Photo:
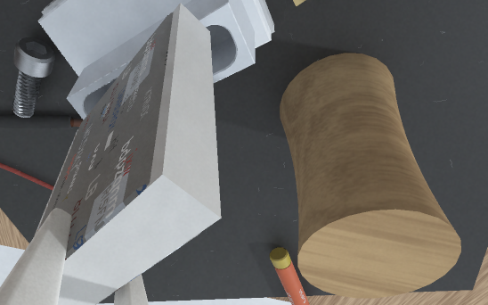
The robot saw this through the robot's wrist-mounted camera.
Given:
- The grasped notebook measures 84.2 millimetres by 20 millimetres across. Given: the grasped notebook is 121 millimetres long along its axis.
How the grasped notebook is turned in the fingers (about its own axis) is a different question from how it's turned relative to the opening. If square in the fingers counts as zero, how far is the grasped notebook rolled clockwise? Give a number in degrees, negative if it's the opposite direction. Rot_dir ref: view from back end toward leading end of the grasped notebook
-3

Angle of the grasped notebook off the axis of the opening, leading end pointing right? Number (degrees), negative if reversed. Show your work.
Leading end at (135, 87)
50 mm back along its center line: (121, 142)
If it were straight, that would be at (112, 147)
The difference has a component of 7.1 px right
At about 2.41 px/mm, that's 7.1 / 2.41 = 2.9 mm
Its back end leans asin(2.9 / 50) = 3° that way, so its leading end points left
Answer: -3

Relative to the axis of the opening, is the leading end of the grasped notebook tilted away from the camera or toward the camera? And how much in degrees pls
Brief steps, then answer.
Leading end at (135, 87)
50 mm back along its center line: (121, 142)
If it were straight, that would be at (112, 147)
The difference has a component of 7.7 px toward the camera
At about 1.92 px/mm, that's 7.7 / 1.92 = 4.0 mm
Its back end leans asin(4.0 / 50) = 5° that way, so its leading end points away from the camera
Answer: 5° away

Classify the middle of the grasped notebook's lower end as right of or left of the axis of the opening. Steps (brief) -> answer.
Leading end at (135, 87), opening at (152, 82)
Gap along the axis ≈ 4.4 mm
Pushed straight in, it lands at (136, 83)
Its miss has a component of 14.4 px left
Scale that way ≈ 1.98 px/mm
Offset = 14.4 / 1.98 = 7.3 mm
Answer: left

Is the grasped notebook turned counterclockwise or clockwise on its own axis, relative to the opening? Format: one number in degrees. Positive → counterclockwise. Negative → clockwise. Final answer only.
+18

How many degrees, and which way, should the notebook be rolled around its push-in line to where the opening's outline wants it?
18° clockwise.

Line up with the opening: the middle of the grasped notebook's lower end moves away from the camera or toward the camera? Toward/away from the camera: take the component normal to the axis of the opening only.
toward

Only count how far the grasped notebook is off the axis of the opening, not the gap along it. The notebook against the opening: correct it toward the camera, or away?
toward the camera

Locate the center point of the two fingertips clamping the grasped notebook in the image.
(96, 236)

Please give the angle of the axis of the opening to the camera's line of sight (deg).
29
